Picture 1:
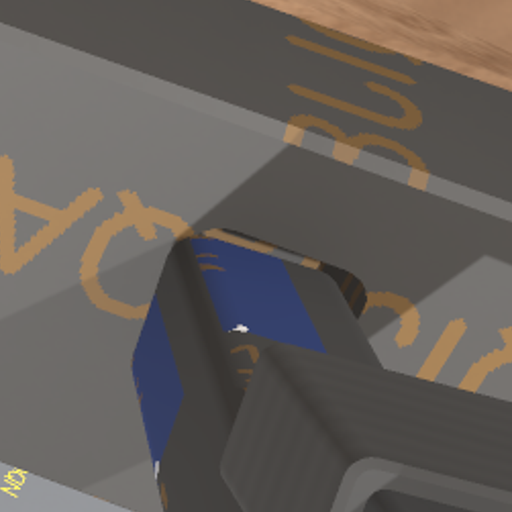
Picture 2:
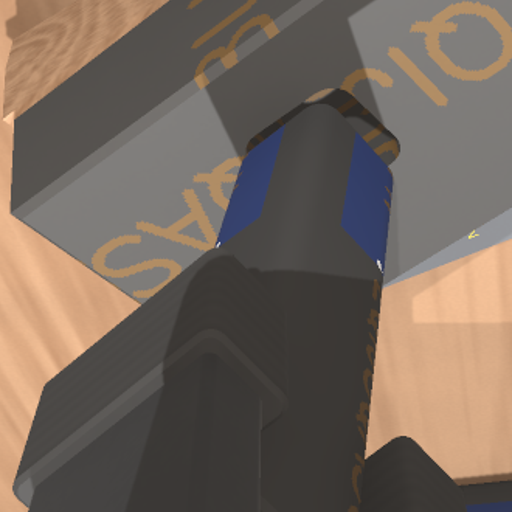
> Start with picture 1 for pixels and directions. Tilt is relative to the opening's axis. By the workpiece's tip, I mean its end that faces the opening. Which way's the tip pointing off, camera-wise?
Away from the camera.

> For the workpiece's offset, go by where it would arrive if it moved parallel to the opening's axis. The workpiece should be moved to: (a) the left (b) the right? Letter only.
b

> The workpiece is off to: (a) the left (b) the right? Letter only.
a

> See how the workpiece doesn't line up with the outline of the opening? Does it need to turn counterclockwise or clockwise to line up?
clockwise

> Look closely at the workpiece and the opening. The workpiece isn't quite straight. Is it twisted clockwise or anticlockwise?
anticlockwise

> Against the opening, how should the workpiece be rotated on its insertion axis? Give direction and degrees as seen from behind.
Clockwise 3°

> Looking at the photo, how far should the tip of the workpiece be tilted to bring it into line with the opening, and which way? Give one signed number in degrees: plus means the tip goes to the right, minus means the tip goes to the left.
7°

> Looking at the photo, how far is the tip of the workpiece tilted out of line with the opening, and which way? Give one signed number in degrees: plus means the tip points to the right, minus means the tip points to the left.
-7°
